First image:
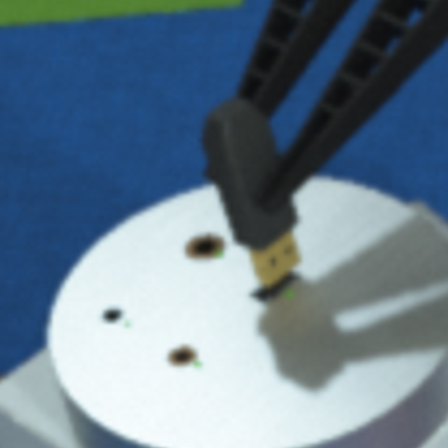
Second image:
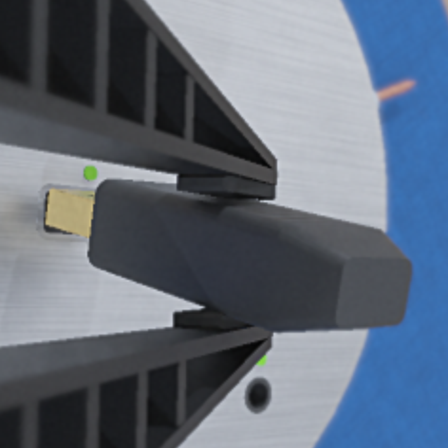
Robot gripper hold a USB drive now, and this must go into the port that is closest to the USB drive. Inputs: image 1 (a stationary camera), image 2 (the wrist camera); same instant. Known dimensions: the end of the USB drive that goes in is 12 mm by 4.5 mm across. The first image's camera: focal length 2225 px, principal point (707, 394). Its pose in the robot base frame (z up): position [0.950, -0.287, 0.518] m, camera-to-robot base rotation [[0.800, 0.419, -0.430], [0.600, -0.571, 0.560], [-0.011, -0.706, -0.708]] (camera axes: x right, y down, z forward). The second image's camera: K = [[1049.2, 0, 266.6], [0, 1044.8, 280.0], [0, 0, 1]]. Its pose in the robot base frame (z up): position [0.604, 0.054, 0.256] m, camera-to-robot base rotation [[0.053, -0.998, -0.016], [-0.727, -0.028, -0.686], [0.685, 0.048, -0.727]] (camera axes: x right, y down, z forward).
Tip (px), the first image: (280, 272)
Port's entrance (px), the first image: (274, 285)
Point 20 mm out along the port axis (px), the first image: (262, 225)
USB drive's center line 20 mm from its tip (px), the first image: (259, 207)
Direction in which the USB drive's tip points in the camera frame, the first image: [0.14, 0.77, 0.63]
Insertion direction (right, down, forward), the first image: [0.01, 0.71, 0.71]
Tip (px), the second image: (88, 208)
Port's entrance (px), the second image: (87, 215)
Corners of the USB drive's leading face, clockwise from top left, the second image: (48, 187), (130, 193), (126, 228), (44, 224)
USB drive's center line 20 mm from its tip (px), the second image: (186, 237)
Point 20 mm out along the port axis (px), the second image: (185, 215)
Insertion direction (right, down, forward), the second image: [-0.68, -0.05, 0.73]
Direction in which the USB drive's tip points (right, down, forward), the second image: [-0.66, -0.21, 0.72]
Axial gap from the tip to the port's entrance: 3 mm
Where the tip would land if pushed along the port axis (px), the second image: (73, 208)
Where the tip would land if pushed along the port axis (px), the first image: (282, 282)
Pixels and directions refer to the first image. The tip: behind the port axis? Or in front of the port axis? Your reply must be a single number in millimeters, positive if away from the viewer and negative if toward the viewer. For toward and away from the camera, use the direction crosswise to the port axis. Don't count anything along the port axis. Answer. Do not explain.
1
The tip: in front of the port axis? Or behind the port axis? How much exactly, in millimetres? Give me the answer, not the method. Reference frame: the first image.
1 mm behind
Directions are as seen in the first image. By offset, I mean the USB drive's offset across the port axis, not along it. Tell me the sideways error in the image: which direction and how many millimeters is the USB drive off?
Right, 2 mm
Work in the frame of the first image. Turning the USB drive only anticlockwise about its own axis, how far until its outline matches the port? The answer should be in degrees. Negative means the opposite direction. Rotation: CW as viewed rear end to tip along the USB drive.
-1
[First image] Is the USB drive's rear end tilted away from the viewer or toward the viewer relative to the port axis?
Away
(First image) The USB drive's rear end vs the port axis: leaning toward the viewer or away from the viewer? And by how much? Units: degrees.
8° away
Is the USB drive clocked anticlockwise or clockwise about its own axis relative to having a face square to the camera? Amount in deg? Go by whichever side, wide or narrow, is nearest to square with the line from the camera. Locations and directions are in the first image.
Hard to tell from this view: probably between 23° anticlockwise and 56° anticlockwise. I'd look again from closer, or from another side.
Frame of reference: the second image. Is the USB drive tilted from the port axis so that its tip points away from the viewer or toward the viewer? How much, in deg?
1° away
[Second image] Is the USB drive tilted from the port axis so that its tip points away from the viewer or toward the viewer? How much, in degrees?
1° away
